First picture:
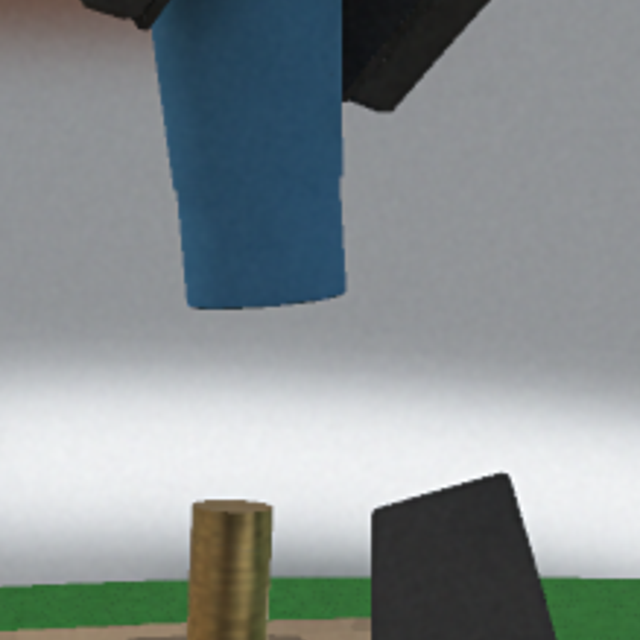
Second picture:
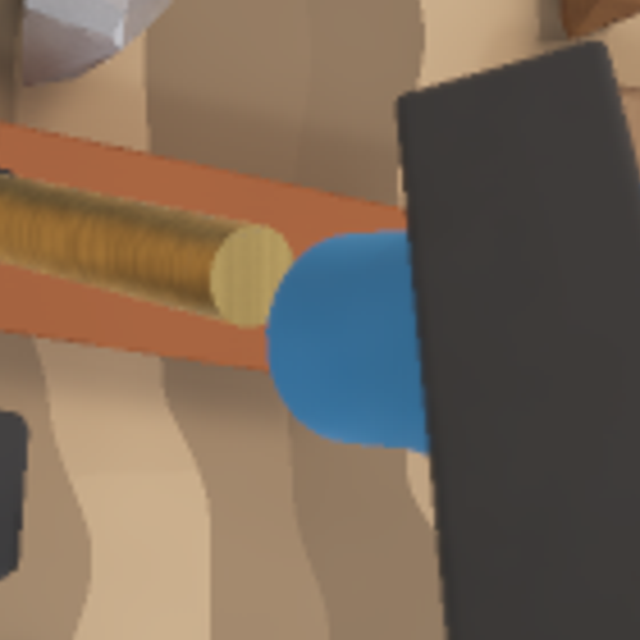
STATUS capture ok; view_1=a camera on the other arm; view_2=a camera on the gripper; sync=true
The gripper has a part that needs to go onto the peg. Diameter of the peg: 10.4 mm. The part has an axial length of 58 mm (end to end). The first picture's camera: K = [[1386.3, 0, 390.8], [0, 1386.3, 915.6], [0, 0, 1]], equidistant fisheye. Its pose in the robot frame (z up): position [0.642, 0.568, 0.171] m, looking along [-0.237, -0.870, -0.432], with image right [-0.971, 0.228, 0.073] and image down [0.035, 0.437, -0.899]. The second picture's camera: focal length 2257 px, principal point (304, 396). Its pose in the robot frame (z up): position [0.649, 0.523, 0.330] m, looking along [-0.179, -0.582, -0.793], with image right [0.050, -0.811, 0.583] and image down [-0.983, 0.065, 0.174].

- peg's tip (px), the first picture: (232, 505)
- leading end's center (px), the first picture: (266, 298)
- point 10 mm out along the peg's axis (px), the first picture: (236, 428)
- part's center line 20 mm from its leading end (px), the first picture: (254, 134)
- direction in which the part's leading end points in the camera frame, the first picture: [0.05, 0.84, 0.53]
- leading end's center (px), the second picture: (355, 338)
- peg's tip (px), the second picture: (253, 276)
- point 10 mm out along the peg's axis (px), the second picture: (311, 289)
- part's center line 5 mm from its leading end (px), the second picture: (385, 339)
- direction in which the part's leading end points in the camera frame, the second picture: [-0.51, -0.03, 0.86]
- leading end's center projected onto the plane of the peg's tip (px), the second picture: (194, 297)
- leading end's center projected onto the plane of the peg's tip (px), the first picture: (254, 515)
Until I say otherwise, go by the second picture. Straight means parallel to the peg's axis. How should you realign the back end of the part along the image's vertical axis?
Tilt it down
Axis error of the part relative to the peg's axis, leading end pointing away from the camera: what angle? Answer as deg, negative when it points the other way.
6.7
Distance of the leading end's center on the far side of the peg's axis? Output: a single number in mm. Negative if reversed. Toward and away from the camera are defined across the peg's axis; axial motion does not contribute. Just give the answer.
-6
